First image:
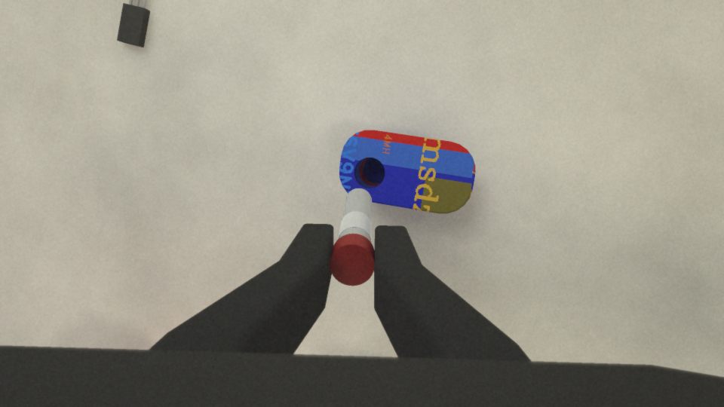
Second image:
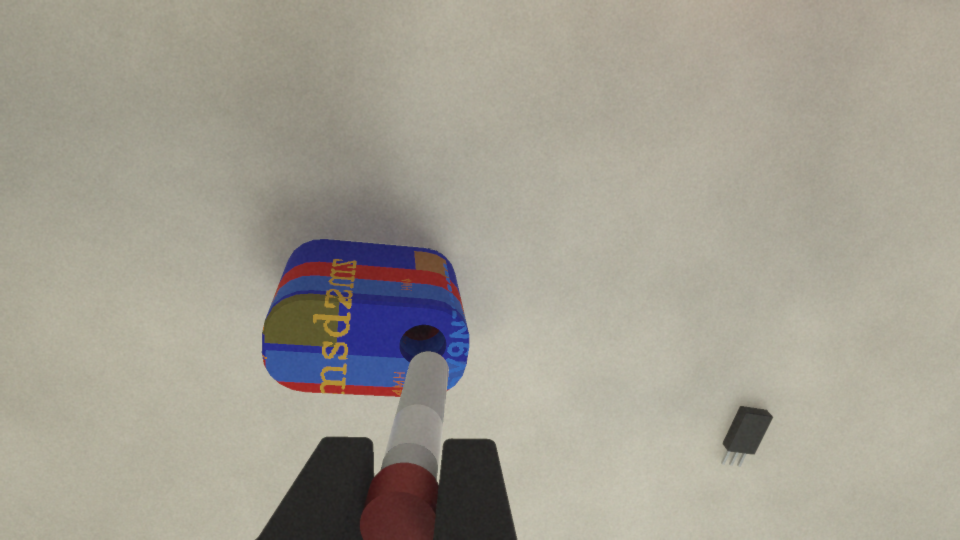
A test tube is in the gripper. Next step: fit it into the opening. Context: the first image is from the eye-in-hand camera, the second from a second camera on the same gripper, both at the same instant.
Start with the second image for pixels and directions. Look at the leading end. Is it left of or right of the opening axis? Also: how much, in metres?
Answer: 0.001 m right
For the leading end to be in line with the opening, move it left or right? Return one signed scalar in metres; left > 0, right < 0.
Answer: 0.001
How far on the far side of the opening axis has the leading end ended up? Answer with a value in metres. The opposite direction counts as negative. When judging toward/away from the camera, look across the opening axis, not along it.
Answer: -0.008
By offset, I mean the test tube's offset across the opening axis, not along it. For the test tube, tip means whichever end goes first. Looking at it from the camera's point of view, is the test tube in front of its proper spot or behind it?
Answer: front
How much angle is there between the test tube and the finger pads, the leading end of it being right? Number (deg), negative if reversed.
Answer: 0.0
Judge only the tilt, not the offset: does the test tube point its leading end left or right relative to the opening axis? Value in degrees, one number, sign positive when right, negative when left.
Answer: 6.5
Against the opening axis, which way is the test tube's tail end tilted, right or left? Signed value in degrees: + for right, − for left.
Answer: -6.5
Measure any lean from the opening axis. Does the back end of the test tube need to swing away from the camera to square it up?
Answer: Yes
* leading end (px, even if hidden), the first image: (358, 199)
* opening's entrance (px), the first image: (369, 172)
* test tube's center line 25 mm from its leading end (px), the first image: (356, 223)
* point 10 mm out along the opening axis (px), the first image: (366, 174)
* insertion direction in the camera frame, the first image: [0.14, -0.12, 0.98]
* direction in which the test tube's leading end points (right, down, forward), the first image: [0.02, -0.29, 0.96]
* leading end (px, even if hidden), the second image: (428, 368)
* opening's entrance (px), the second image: (422, 345)
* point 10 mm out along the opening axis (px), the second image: (424, 366)
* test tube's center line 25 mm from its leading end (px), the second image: (418, 422)
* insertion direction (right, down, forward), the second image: [-0.13, -0.40, 0.91]
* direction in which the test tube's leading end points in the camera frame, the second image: [0.00, -0.24, 0.97]
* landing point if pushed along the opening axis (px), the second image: (423, 317)
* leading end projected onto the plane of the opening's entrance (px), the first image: (368, 193)
